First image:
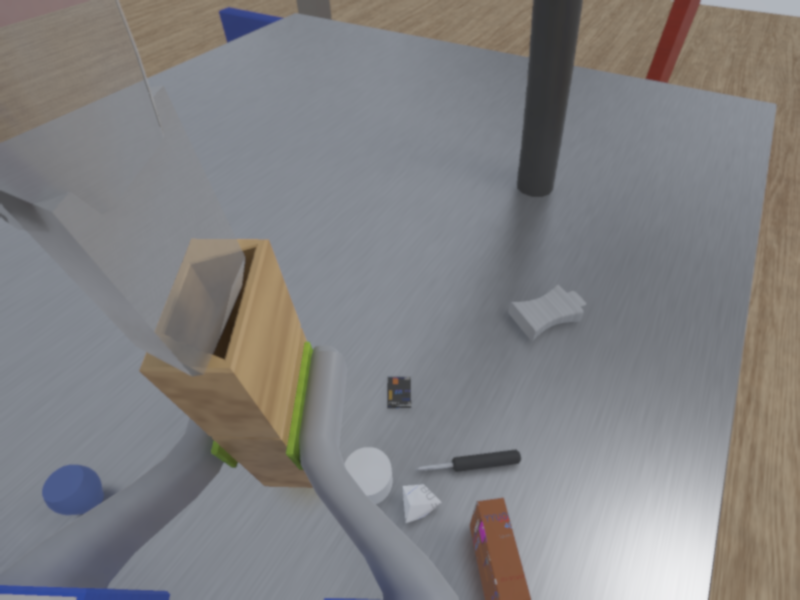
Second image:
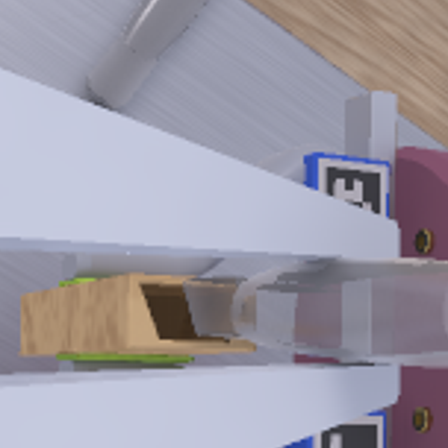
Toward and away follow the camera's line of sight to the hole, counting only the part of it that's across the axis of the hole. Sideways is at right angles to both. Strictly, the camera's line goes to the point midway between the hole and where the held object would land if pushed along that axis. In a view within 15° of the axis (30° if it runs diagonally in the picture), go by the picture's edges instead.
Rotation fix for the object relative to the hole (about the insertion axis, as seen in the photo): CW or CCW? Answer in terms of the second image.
CCW
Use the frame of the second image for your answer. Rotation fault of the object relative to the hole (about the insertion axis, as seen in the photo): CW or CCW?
CW
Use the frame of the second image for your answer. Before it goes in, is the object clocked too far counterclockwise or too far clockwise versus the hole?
clockwise
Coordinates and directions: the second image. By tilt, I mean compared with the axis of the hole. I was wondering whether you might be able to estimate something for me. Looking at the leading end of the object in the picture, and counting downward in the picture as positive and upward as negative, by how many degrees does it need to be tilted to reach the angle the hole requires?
+2.3°
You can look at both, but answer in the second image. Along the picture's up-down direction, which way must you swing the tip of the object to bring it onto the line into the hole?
Downward
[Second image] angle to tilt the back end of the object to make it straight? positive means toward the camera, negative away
-3.9°
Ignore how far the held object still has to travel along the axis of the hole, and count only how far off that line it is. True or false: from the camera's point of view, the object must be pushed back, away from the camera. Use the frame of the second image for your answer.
False
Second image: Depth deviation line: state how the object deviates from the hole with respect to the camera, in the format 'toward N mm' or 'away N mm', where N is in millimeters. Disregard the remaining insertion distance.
away 5 mm
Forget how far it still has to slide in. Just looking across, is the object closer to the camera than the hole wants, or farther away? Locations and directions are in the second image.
farther away
